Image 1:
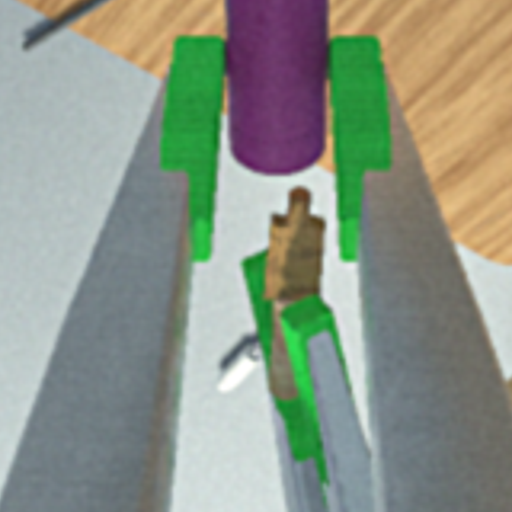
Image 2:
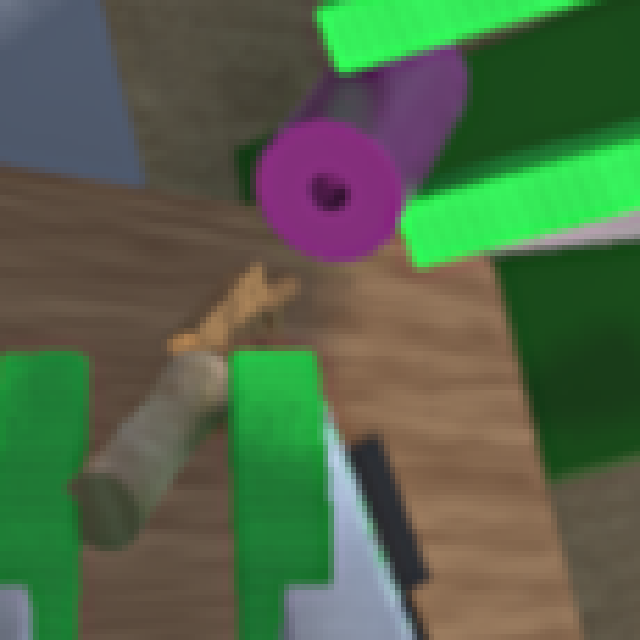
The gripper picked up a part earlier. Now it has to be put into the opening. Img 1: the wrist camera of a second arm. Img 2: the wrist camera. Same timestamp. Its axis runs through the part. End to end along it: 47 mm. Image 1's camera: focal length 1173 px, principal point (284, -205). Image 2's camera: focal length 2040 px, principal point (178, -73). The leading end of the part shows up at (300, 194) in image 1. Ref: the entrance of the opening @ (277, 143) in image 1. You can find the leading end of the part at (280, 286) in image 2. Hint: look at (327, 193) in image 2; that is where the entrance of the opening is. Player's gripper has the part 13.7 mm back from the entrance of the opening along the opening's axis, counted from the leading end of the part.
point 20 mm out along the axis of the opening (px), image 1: (277, 234)
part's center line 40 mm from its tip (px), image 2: (135, 469)
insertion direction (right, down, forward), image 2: [0.32, -0.27, 0.91]
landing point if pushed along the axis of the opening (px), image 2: (315, 232)
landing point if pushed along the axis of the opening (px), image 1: (300, 131)
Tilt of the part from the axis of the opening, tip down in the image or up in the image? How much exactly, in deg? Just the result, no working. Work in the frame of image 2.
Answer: down, 3°
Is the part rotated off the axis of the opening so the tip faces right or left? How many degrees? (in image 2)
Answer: right, 2°
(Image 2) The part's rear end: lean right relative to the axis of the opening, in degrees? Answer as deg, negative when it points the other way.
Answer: -2
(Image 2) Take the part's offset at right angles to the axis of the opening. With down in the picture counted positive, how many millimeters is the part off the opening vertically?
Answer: 5 mm
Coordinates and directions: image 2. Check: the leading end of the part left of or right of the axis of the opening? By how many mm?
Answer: left, 1 mm
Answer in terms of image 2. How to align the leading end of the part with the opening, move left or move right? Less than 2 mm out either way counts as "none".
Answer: none
